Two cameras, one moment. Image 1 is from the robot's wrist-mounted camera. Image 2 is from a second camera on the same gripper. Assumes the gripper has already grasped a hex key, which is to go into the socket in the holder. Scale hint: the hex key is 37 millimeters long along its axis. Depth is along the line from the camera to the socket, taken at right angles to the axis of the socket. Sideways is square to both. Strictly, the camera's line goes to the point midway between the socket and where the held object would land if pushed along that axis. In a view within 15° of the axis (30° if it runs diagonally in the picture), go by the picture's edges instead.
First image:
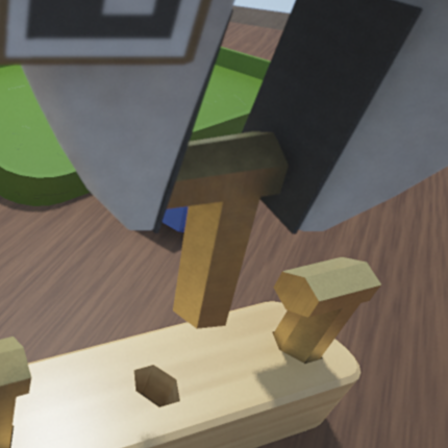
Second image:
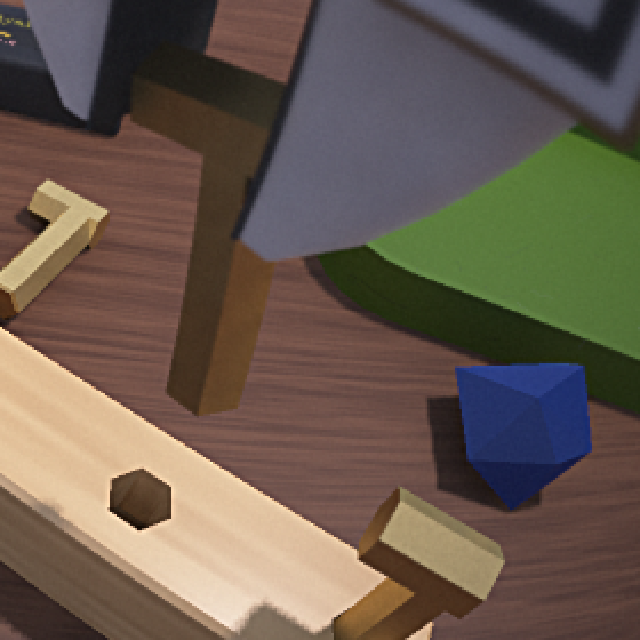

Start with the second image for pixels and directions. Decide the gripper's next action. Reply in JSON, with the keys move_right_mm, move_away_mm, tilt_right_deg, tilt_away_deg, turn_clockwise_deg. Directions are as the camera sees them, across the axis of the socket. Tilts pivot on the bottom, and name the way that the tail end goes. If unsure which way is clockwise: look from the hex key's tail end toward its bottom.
{"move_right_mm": 0.3, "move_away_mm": 2.1, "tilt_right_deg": 11, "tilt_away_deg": -1, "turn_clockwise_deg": -16}
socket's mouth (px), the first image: x=156, y=385
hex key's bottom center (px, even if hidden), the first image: x=200, y=309
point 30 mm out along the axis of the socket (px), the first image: x=197, y=289
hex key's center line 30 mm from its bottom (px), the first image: x=226, y=180
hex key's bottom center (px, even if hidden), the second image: x=204, y=389
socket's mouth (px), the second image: x=140, y=498
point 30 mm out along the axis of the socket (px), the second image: x=222, y=362
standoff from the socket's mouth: 27.1 mm
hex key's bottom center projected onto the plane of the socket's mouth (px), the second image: x=132, y=508
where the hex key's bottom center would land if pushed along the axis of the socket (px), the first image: x=162, y=394
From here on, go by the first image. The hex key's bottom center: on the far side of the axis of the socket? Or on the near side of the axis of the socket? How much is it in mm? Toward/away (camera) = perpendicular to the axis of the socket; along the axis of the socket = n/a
near side, 1.4 mm
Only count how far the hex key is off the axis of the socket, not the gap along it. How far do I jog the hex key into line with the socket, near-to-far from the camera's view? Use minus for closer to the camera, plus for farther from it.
+1.4 mm
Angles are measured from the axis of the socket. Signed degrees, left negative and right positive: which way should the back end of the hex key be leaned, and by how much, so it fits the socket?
+7°
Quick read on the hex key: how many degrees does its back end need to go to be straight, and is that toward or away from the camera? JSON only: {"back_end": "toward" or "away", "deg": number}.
{"back_end": "away", "deg": 9}
